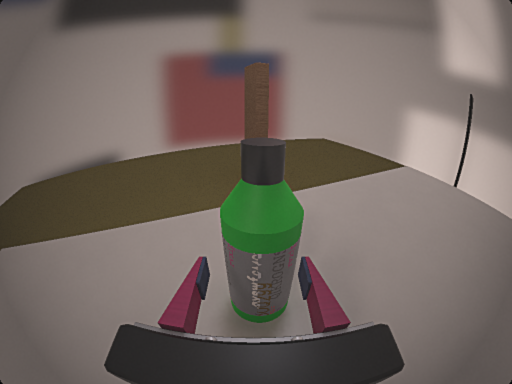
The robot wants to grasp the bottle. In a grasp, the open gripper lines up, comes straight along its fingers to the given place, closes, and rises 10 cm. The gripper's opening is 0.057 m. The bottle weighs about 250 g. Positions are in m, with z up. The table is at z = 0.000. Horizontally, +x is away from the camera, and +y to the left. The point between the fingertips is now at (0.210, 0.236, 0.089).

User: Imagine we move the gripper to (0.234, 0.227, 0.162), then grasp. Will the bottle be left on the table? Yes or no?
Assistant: Yes
